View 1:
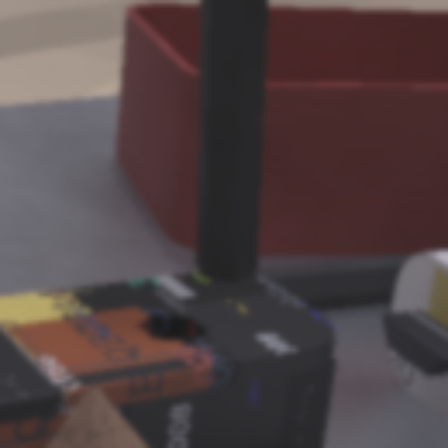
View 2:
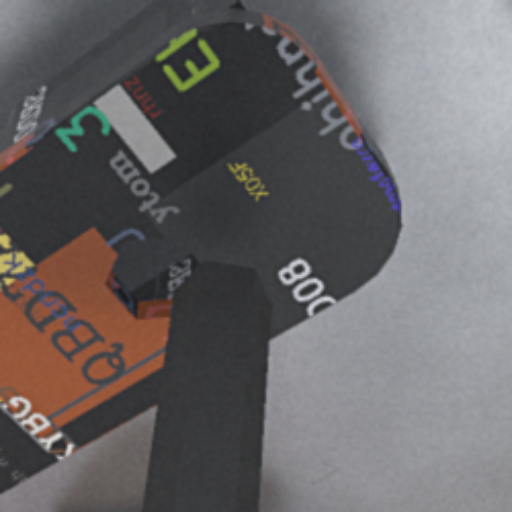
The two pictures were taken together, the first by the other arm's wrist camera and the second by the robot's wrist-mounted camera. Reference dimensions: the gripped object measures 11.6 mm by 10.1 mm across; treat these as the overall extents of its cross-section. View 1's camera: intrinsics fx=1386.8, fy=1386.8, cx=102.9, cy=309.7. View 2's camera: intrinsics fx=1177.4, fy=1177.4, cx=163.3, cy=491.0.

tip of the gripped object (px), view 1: [226, 268]
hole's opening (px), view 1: [172, 328]
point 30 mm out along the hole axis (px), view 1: [187, 172]
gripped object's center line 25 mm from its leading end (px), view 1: [230, 142]
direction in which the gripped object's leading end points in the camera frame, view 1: [0.02, 0.86, 0.51]
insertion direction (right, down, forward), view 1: [-0.07, 0.91, 0.40]
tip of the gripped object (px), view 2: [223, 297]
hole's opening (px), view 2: [156, 279]
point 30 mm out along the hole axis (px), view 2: [144, 430]
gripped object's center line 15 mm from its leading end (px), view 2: [213, 389]
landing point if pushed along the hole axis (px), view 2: [223, 247]
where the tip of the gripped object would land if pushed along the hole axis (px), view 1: [219, 323]
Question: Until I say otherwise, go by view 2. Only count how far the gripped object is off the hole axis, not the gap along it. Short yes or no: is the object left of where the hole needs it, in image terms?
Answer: No
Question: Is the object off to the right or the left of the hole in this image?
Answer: The right
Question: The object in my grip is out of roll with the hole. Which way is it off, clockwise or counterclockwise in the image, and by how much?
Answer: Clockwise, by 14°.
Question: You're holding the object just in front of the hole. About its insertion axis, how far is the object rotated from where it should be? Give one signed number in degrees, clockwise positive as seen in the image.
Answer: +14°
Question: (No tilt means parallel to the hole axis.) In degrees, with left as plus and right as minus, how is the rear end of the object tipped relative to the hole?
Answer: +3°
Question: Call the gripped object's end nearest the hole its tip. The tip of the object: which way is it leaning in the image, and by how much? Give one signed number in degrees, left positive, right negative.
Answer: -3°
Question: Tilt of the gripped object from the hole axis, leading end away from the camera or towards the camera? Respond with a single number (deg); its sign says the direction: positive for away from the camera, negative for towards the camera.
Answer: -8
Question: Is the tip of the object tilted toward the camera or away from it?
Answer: toward
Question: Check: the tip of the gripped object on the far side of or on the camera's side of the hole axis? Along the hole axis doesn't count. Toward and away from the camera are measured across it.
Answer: camera's side
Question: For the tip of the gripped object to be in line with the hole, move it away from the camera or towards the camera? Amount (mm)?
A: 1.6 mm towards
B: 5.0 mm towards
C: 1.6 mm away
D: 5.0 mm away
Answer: D
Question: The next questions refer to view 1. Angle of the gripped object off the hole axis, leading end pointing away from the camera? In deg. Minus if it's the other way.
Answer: 8
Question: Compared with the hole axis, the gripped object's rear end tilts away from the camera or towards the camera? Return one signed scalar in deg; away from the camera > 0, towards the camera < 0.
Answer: -8
